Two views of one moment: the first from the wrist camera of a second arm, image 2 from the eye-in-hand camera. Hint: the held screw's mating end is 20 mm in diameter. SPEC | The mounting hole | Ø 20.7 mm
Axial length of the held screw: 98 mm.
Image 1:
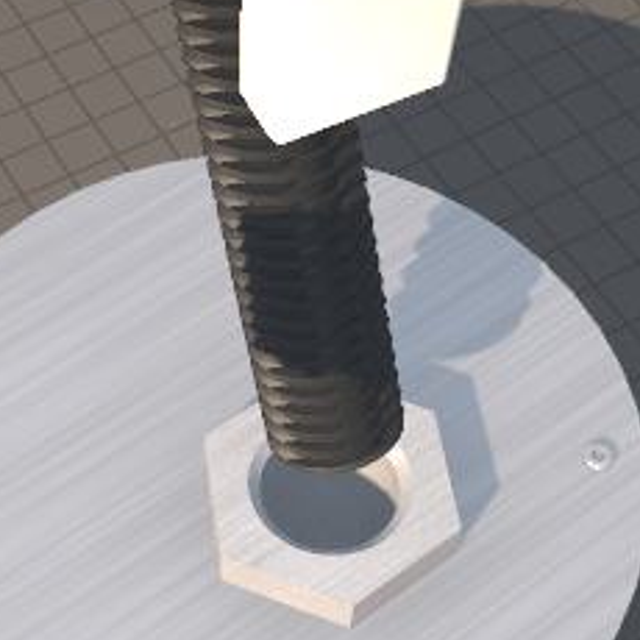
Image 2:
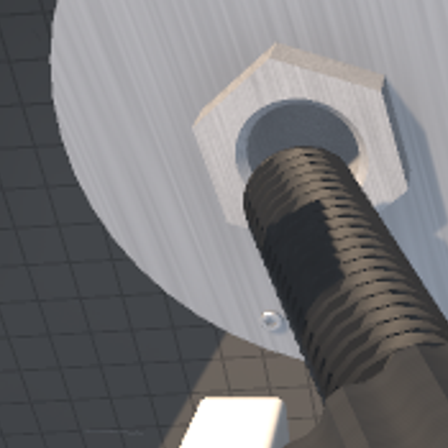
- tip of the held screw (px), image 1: (336, 431)
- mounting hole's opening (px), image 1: (330, 482)
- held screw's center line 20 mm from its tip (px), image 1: (314, 318)
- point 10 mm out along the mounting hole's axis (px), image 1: (333, 446)
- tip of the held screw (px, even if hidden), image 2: (298, 195)
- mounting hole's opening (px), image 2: (301, 159)
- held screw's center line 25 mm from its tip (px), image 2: (335, 266)
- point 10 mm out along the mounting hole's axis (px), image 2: (293, 185)
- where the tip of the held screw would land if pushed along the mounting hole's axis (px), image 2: (307, 163)
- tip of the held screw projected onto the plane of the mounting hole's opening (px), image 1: (332, 474)
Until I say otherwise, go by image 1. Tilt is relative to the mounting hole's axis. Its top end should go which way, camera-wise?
Toward the camera.
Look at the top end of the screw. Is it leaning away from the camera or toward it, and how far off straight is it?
Away from the camera, 18 degrees
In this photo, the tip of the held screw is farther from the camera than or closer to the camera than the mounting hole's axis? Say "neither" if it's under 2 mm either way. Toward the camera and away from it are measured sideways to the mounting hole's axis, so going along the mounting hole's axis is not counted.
neither
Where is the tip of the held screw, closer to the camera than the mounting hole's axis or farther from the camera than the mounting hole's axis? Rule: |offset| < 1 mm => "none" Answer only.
farther
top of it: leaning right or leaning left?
left
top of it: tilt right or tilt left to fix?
right
